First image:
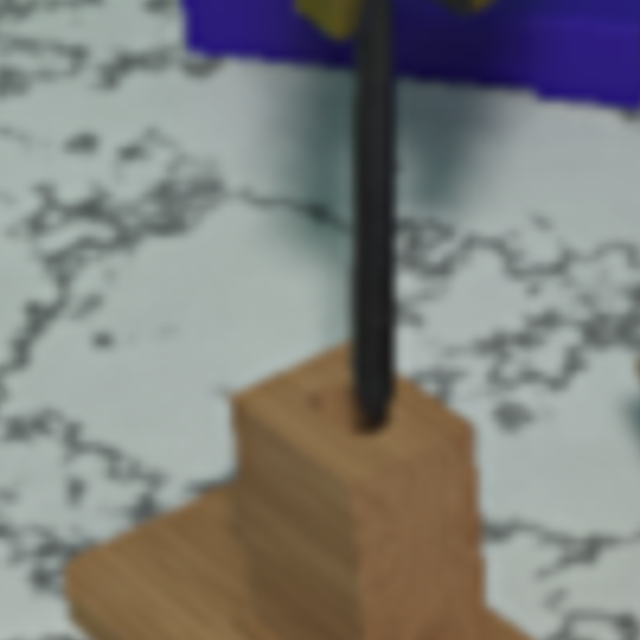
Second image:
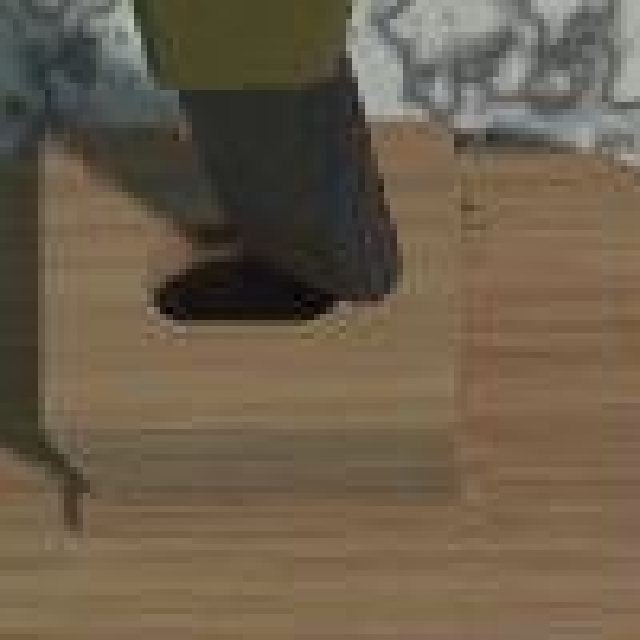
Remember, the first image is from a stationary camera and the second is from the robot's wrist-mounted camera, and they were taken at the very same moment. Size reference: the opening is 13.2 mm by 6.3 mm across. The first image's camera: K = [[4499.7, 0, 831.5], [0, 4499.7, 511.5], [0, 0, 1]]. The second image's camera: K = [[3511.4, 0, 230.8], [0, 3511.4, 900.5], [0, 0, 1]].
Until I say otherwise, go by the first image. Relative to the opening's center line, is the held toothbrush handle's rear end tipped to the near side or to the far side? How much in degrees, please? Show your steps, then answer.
Leading end at (372, 409)
50 mm back along its center line: (375, 45)
If it were straight, that would be at (343, 69)
The difference has a component of 24.7 px to the far side
At about 4.19 px/mm, that's 24.7 / 4.19 = 5.9 mm
Its rear end leans asin(5.9 / 50) = 7° that way, so its leading end points to the near side
Answer: far side, 7 degrees
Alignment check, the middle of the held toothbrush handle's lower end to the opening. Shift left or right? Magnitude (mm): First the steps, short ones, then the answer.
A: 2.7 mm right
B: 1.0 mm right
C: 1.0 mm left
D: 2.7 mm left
Leading end at (372, 409), opening at (351, 409)
Gap along the axis ≈ 2.7 mm
Pushed straight in, it lands at (374, 427)
Its miss has a component of 21.5 px right
Scale that way ≈ 7.88 px/mm
Offset = 21.5 / 7.88 = 2.7 mm
Answer: D
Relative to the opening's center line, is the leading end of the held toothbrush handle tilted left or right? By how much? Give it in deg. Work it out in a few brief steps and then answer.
Leading end at (372, 409)
50 mm back along its center line: (375, 45)
If it were straight, that would be at (343, 69)
The difference has a component of 34.2 px right
At about 8.31 px/mm, that's 34.2 / 8.31 = 4.1 mm
Its rear end leans asin(4.1 / 50) = 5° that way, so its leading end points left
Answer: left, 5 degrees
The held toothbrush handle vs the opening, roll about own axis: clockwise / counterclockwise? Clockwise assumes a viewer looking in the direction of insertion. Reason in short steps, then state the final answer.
Across its leading end, its midline runs from (361, 410) to (384, 409)
Matched to the opening, that would run from (363, 412) to (381, 406)
So it's rolled about 28° clockwise
Answer: clockwise
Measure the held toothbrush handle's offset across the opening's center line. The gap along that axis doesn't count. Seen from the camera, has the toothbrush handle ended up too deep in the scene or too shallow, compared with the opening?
Too shallow
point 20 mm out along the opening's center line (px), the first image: (339, 279)
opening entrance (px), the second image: (245, 274)
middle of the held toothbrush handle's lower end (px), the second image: (322, 266)
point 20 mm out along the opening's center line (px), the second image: (218, 205)
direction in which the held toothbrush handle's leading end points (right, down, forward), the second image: [0.13, 0.16, 0.98]
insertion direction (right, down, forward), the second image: [0.08, 0.02, 1.00]
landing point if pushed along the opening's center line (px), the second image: (325, 274)
